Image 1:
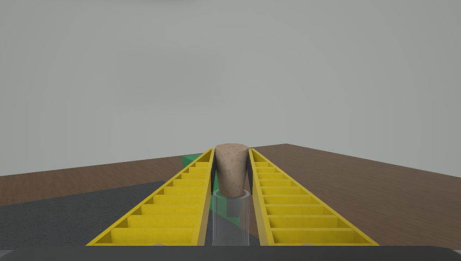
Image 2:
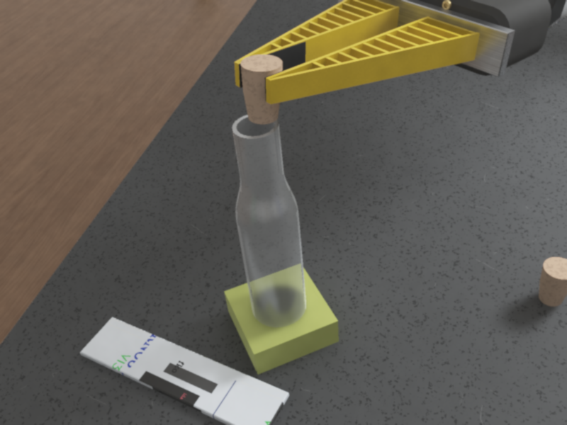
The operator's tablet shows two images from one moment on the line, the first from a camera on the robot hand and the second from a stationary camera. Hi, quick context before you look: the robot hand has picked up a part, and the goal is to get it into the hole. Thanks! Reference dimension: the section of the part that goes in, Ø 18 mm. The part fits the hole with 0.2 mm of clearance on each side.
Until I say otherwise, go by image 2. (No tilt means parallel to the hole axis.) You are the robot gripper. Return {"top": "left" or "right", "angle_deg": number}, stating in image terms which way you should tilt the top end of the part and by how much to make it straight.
{"top": "left", "angle_deg": 5}
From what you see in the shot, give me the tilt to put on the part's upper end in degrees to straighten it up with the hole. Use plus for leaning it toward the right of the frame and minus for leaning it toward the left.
-5°
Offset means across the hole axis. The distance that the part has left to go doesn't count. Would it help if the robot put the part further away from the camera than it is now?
No
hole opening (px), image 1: [231, 193]
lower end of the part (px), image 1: [231, 192]
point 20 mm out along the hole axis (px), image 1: [231, 161]
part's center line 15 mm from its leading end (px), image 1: [231, 168]
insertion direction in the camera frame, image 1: [-0.01, 0.99, 0.12]
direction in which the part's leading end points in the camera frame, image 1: [0.00, 0.98, 0.21]
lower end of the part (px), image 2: [263, 117]
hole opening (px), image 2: [255, 125]
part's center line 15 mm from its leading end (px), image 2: [262, 88]
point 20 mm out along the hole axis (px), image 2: [250, 88]
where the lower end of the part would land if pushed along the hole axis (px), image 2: [263, 121]
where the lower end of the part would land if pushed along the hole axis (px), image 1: [231, 195]
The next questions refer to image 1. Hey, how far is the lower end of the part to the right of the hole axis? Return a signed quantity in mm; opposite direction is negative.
0
